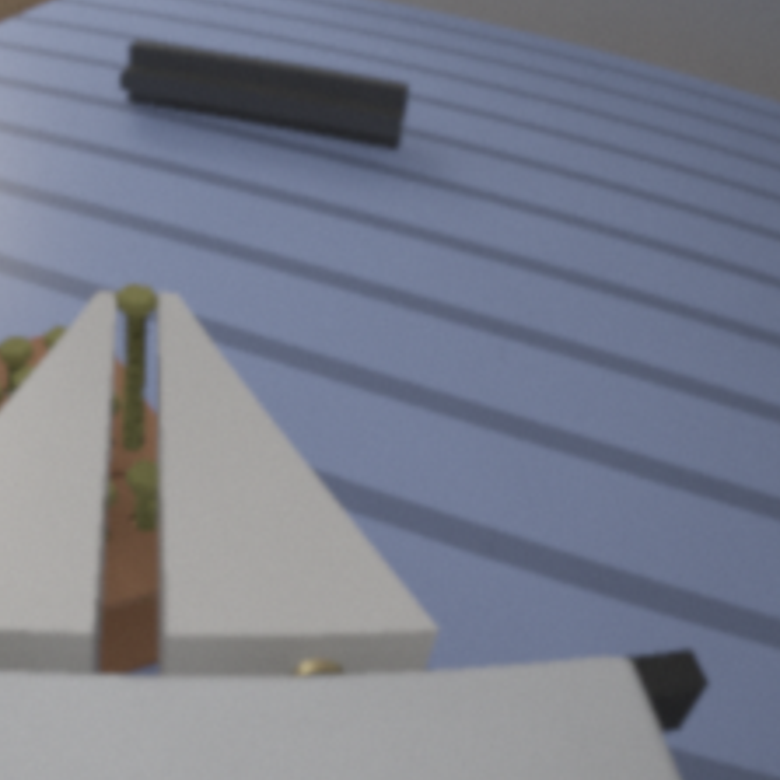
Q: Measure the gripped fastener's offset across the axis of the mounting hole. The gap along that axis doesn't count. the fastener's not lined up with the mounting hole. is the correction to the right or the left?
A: to the left
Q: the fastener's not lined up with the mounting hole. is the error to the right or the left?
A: to the right
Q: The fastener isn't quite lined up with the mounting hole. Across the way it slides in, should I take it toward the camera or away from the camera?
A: toward
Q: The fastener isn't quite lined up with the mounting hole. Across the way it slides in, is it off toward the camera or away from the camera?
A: away
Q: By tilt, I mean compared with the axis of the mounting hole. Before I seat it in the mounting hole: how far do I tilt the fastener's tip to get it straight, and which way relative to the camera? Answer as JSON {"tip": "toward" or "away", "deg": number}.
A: {"tip": "away", "deg": 4}
